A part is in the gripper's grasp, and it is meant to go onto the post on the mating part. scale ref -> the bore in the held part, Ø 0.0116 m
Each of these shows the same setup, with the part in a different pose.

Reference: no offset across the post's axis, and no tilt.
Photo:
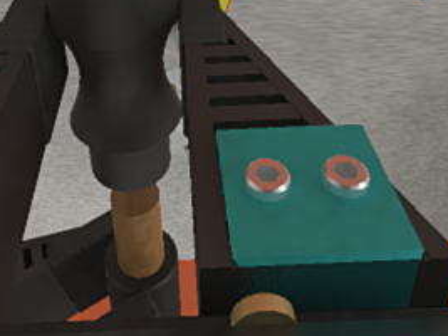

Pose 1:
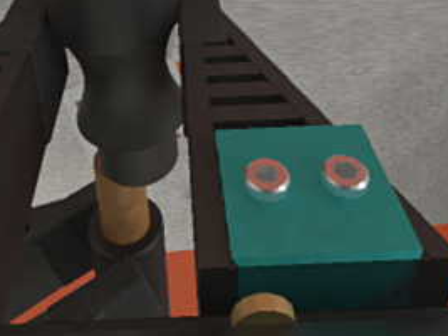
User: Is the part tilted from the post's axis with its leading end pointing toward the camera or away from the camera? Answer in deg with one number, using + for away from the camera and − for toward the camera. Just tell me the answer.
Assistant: 3

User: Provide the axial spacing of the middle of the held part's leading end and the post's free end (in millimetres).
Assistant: 0.7

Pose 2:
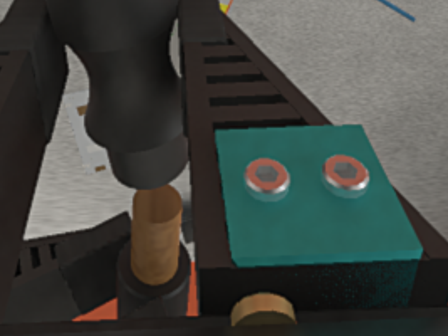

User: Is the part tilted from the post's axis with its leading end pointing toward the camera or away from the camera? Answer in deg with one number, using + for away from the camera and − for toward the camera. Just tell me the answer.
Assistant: 1

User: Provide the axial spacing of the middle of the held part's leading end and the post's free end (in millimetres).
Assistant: 11.3

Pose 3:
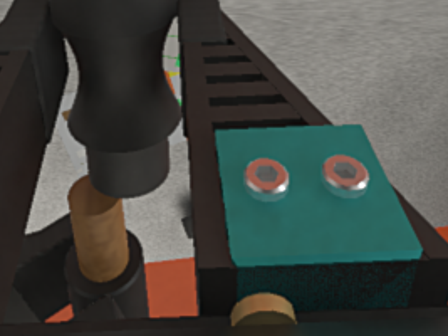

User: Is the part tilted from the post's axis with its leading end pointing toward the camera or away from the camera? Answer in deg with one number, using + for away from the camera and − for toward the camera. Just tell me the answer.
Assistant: -5

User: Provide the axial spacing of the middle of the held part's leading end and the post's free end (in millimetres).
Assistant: 3.4

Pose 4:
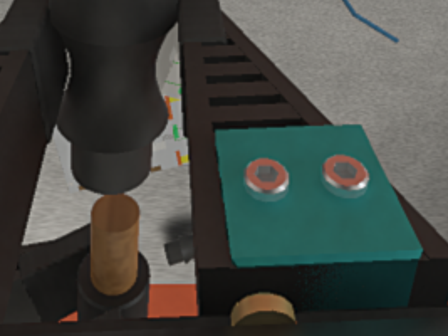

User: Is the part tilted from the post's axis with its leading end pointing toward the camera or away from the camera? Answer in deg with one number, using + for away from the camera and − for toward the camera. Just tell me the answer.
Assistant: 0

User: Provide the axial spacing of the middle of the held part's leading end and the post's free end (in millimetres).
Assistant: 15.8

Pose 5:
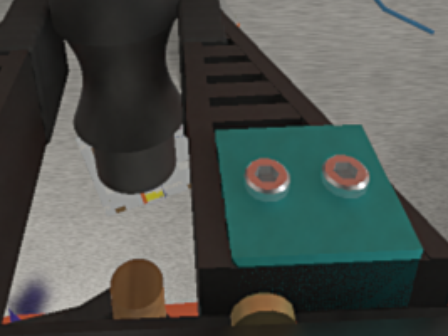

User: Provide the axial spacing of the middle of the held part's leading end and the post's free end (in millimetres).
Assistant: 20.3

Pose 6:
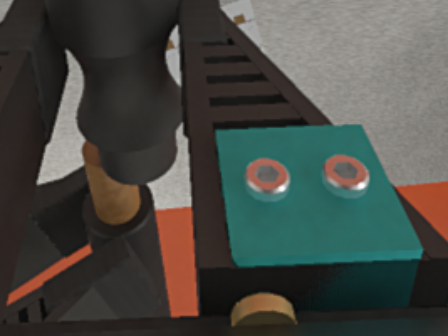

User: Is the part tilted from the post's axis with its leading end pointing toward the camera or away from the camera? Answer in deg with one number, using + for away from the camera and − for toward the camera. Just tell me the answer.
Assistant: 0

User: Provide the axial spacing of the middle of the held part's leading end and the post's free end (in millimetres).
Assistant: 1.6

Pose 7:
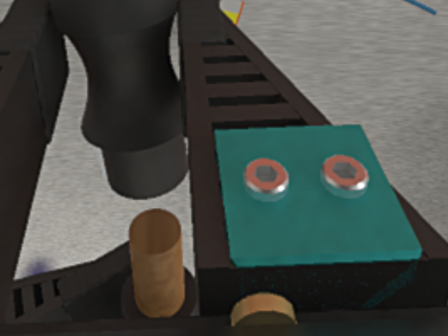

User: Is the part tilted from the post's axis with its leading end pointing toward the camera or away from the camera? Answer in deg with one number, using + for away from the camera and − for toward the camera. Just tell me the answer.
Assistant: -7

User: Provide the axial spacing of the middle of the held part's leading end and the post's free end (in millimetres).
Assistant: 12.4
